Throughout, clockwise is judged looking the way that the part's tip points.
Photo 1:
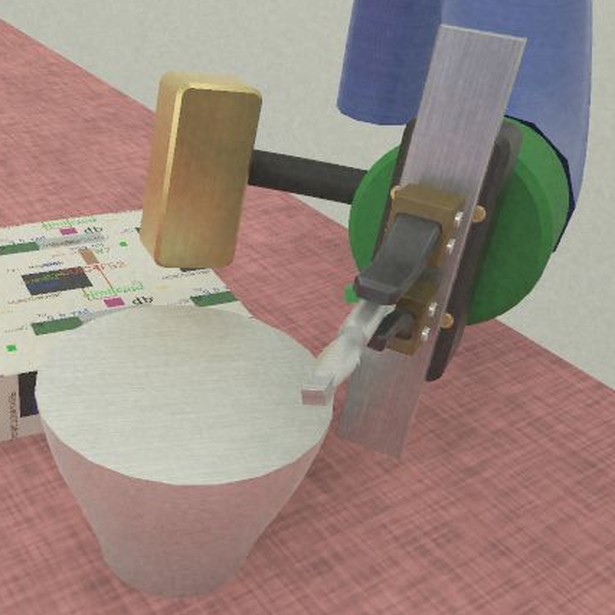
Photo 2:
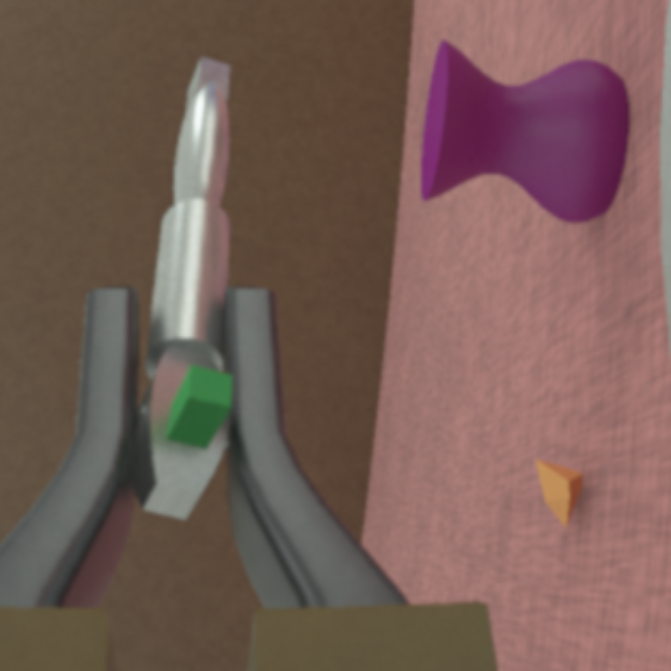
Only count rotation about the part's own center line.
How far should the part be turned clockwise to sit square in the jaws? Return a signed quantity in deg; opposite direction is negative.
-18

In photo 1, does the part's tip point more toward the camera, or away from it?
Toward

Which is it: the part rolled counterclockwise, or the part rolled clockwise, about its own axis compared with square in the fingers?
Clockwise
